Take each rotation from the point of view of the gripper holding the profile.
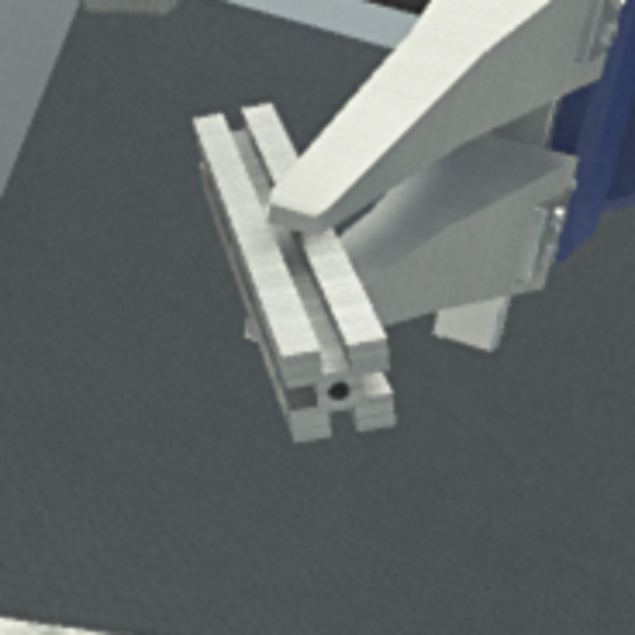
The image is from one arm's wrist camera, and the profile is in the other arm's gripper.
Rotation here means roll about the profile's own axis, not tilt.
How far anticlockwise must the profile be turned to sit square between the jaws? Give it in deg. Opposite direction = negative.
+16.5
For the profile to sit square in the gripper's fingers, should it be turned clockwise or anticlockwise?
Anticlockwise
